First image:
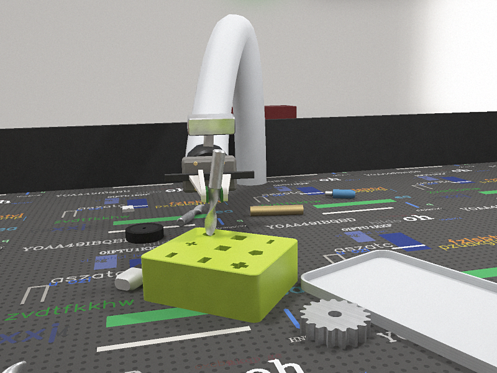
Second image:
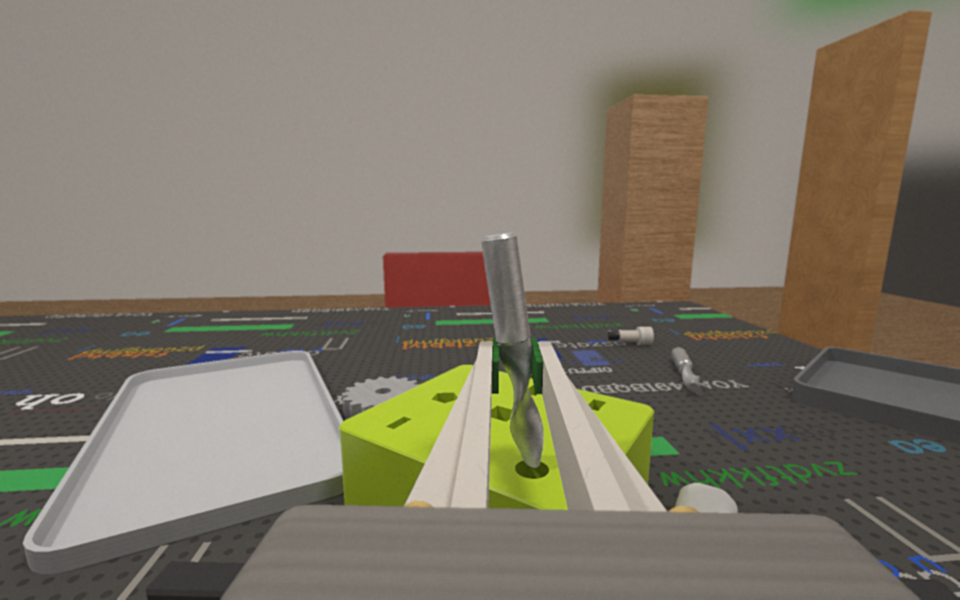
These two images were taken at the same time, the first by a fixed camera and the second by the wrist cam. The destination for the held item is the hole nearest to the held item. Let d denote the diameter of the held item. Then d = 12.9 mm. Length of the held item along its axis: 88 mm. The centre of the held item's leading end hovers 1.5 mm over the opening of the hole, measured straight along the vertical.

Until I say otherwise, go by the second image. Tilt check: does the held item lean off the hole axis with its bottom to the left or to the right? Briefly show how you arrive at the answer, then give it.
Bottom at (530, 459)
50 mm back along its center line: (513, 336)
If it were straight, that would be at (533, 336)
The difference has a component of 20.6 px to the left
At about 2.72 px/mm, that's 20.6 / 2.72 = 7.6 mm
Its upper end leans asin(7.6 / 50) = 9° that way, so its bottom points to the right
=> Right
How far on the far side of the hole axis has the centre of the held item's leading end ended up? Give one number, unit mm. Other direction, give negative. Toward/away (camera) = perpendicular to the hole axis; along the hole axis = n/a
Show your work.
The second image: bottom at (530, 459), hole at (531, 468)
The first image: bottom at (209, 233), hole at (208, 234)
Let g be the gap along the axis, d the offset away from the second image's camera, and s the offset to the right in the second image
s ≈ -0.5 mm
In the second image it looks 3.5 mm out along the axis: 0.85 g + 0.53 d = 3.5
In the first image it looks 0.2 mm out along the axis: 0.96 g - 0.29 d + 0.02 s = 0.2
Solving: g = 1.5 mm, d = 4.2 mm
=> 4.2
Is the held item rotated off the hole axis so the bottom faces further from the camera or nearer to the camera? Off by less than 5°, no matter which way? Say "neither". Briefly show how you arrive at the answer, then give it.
Bottom at (530, 459)
50 mm back along its center line: (513, 336)
If it were straight, that would be at (533, 336)
The difference has a component of 0.2 px further from the camera
At about 0.75 px/mm, that's 0.2 / 0.75 = 0.3 mm
Its upper end leans asin(0.3 / 50) = 0° that way
=> neither
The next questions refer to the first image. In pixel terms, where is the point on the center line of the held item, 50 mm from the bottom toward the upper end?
(214, 186)
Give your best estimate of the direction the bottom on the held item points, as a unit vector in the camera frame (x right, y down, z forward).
[-0.13, 0.97, 0.20]
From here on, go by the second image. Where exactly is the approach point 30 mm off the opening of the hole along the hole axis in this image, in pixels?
(533, 395)
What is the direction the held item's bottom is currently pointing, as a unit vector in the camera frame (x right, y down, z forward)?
[0.15, 0.97, 0.18]
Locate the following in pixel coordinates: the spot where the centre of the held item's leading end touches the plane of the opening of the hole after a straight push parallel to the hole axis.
(530, 462)
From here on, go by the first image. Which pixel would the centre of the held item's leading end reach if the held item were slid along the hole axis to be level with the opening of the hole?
(209, 235)
